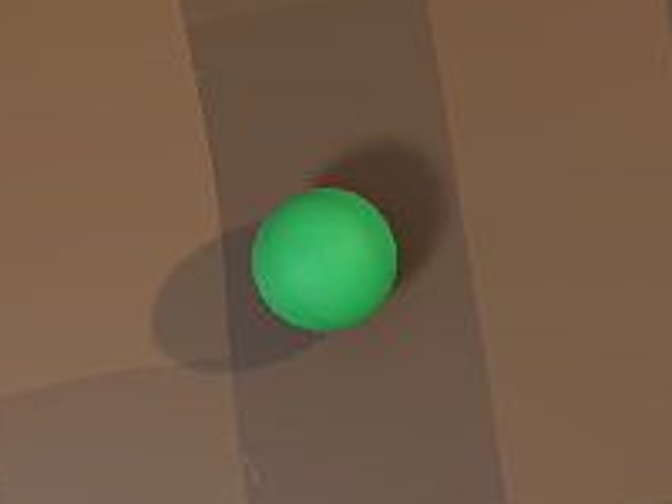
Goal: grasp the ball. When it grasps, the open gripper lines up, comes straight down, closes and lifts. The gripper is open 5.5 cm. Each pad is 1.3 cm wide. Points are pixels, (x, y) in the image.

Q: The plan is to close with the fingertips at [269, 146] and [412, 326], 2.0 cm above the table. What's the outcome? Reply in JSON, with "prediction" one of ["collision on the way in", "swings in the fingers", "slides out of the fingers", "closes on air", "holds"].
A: {"prediction": "holds"}
